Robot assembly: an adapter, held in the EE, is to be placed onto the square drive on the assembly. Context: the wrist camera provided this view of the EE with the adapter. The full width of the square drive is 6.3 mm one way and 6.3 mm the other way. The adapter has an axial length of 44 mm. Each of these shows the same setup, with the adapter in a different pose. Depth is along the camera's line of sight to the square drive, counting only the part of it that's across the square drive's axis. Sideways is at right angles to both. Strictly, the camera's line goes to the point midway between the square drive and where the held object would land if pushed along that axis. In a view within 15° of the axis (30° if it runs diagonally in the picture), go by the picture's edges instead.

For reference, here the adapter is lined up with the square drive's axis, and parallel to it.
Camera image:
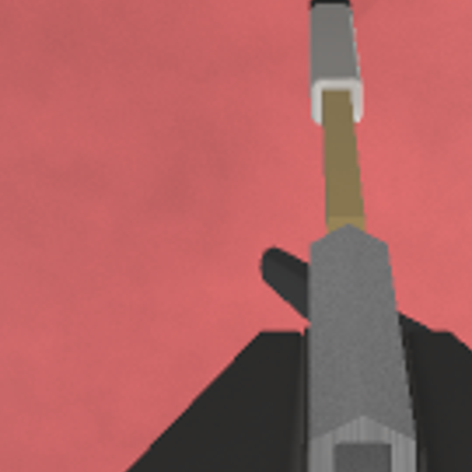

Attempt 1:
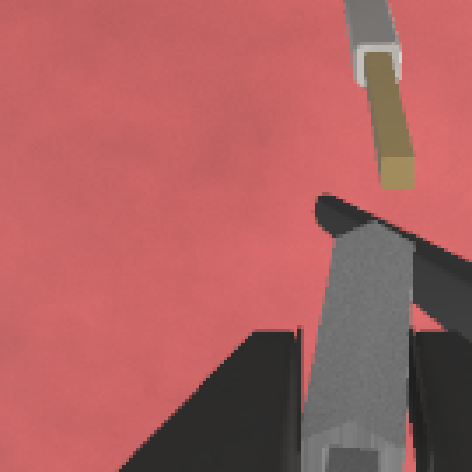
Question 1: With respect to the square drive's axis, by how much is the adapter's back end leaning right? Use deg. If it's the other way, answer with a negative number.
-7

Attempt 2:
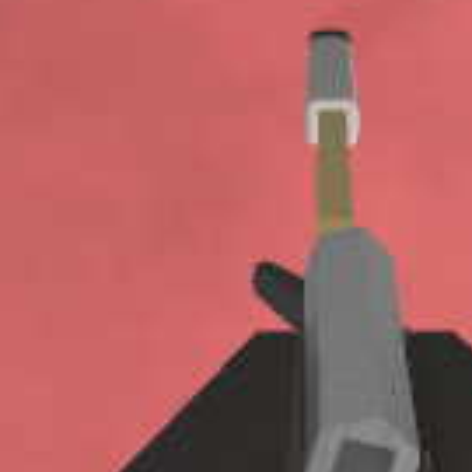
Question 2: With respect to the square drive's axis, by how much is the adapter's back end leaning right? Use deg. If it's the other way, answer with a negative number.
1

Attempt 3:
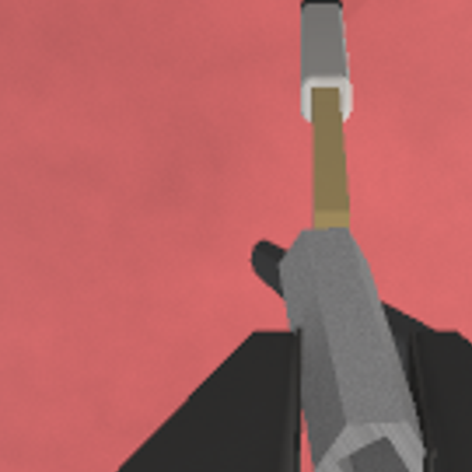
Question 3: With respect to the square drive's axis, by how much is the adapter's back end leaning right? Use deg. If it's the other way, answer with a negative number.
7

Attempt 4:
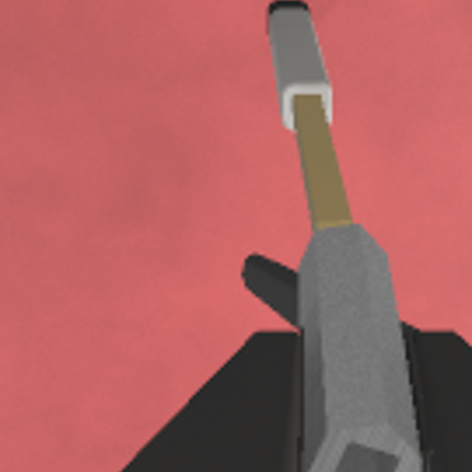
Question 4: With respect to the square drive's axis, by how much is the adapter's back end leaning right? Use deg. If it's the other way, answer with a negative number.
-3

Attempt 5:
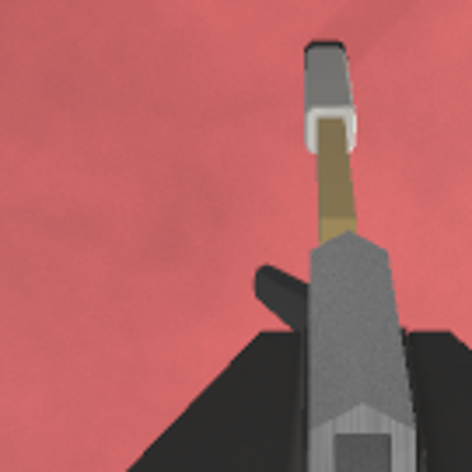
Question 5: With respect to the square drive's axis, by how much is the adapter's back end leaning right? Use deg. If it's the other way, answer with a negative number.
0

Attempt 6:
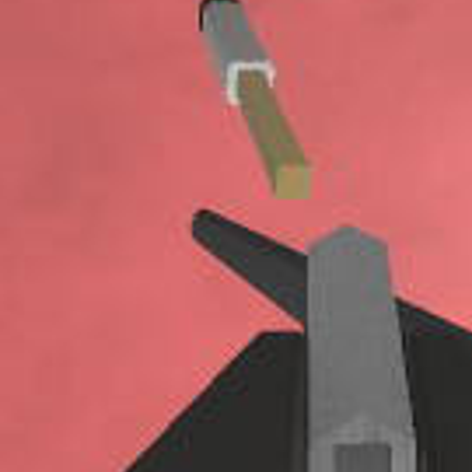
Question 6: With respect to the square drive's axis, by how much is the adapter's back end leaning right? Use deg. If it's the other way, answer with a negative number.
-11
